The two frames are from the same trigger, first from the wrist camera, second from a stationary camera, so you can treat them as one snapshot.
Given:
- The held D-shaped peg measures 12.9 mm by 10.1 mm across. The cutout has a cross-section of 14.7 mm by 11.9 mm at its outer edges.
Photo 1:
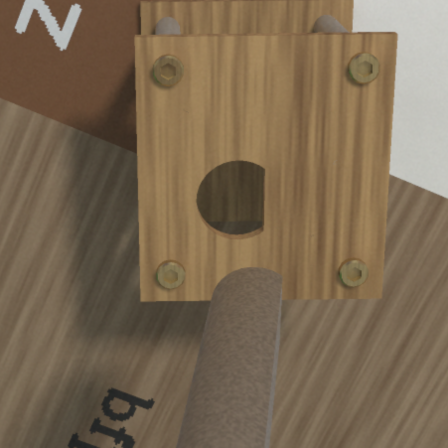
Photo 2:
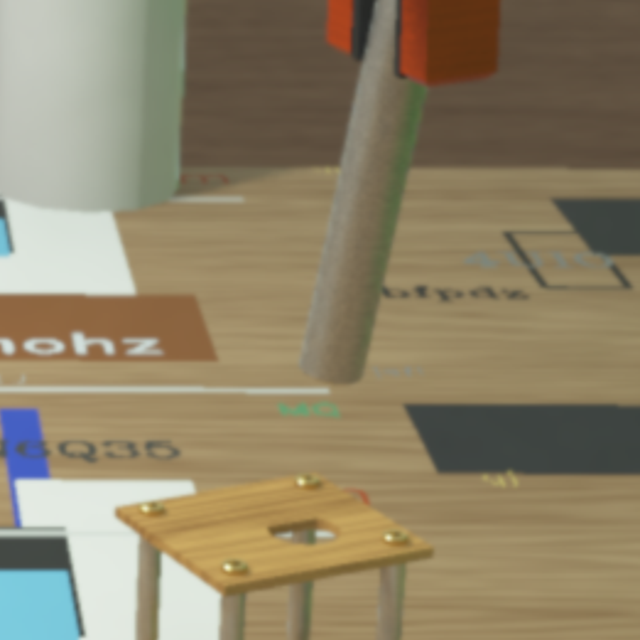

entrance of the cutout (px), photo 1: (238, 200)
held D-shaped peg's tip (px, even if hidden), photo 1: (255, 304)
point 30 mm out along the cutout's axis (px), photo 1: (252, 268)
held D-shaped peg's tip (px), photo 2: (330, 371)
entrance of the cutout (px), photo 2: (304, 530)
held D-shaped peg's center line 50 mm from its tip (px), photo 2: (381, 139)
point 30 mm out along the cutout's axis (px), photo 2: (311, 389)
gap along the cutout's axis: 32.9 mm
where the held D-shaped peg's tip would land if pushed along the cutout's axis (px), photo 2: (321, 526)
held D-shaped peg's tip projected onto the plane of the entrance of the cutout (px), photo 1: (239, 223)
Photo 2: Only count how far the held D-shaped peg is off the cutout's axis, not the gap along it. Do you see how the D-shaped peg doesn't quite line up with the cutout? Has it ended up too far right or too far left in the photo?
It's ended up too far right.
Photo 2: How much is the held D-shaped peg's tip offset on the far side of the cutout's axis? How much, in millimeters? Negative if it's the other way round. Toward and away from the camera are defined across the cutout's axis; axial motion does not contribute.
2.6
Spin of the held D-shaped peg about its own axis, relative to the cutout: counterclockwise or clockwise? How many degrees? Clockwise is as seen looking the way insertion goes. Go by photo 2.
clockwise, 1°
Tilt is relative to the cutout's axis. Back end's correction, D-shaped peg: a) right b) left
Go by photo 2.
b
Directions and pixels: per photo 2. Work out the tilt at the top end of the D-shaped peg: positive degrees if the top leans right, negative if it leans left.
+8°
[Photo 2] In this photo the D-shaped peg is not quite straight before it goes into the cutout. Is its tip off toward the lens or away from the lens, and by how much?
Away from the lens, 6°
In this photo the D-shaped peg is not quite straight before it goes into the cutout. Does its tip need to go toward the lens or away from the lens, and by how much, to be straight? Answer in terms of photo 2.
Toward the lens, 6°
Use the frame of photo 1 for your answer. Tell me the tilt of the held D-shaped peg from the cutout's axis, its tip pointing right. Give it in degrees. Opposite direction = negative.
10
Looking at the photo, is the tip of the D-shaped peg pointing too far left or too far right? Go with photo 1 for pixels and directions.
It's pointing too far right.
